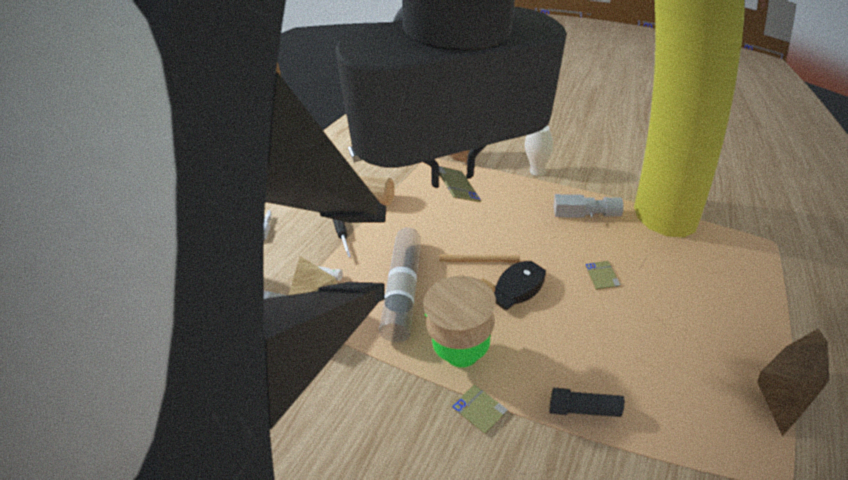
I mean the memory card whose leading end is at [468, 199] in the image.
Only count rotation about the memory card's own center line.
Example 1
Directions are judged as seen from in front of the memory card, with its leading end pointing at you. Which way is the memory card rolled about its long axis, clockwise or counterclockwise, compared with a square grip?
clockwise

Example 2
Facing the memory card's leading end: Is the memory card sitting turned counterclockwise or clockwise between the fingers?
clockwise
